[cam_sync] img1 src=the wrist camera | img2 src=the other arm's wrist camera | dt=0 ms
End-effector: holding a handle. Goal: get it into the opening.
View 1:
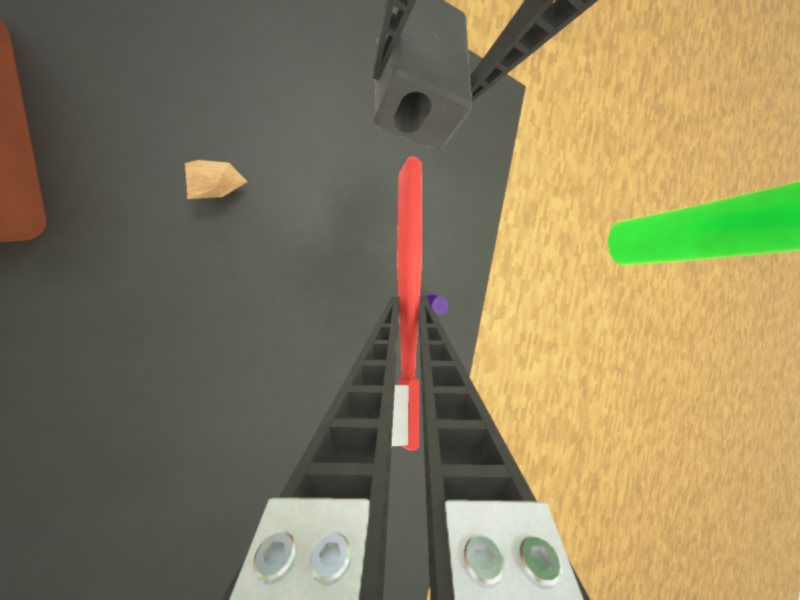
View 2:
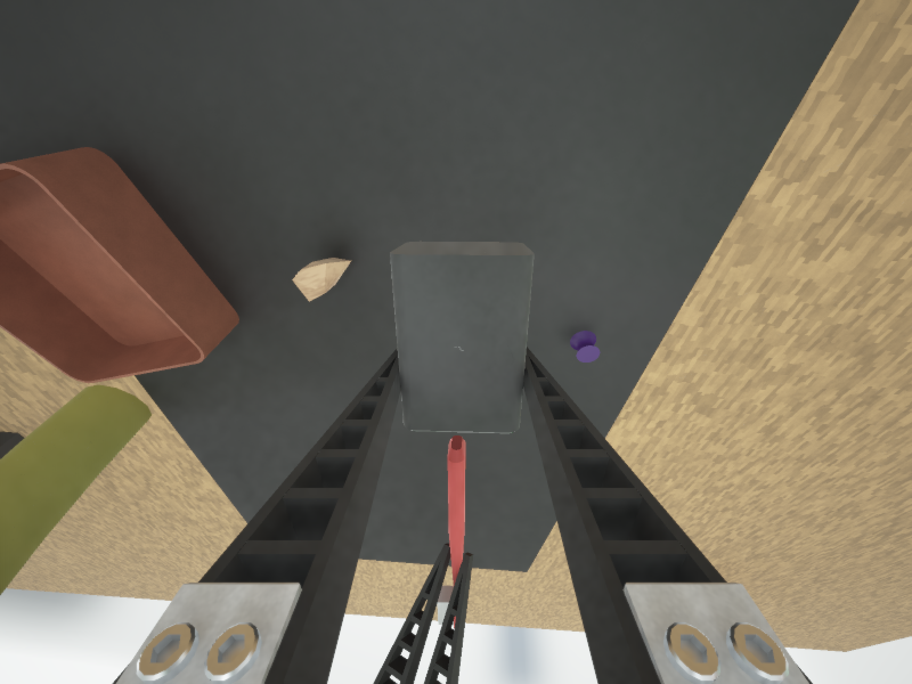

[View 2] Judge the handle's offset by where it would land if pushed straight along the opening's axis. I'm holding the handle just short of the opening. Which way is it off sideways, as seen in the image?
Right.

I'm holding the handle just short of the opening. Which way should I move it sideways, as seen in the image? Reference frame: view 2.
Left.

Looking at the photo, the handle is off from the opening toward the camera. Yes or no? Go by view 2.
No

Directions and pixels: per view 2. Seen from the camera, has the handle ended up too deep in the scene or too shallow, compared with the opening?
Too deep

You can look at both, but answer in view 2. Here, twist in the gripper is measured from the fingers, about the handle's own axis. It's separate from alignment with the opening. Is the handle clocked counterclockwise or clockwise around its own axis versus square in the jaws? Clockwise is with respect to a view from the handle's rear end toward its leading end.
clockwise

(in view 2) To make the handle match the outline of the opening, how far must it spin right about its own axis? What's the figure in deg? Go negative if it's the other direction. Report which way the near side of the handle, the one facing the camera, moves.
0.0

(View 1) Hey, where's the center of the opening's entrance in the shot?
(411, 113)

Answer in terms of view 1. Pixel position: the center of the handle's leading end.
(410, 163)

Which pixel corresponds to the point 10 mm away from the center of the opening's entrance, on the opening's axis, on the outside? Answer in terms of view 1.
(411, 130)

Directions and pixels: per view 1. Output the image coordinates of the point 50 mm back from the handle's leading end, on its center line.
(409, 255)

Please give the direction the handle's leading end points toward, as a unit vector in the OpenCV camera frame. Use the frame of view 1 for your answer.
[0.01, -0.96, 0.27]

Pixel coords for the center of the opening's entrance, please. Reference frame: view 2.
(448, 408)

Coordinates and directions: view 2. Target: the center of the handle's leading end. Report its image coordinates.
(456, 442)

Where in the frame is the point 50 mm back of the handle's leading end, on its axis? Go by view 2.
(457, 522)

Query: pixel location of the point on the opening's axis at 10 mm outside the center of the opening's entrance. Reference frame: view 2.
(449, 429)

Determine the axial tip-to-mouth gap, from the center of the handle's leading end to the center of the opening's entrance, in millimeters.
22.6 mm

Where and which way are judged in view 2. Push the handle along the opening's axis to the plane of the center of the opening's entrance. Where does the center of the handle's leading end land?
(456, 398)

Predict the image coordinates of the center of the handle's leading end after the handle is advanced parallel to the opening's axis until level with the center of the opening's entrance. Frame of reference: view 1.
(410, 127)
